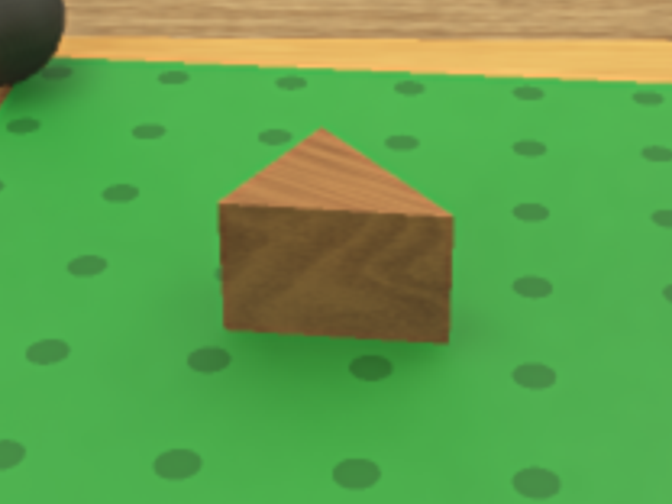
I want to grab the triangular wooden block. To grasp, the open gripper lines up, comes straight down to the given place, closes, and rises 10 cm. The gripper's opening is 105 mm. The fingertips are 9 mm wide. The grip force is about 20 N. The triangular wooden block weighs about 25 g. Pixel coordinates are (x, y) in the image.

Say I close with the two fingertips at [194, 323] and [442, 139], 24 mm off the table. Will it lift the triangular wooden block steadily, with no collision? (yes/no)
yes
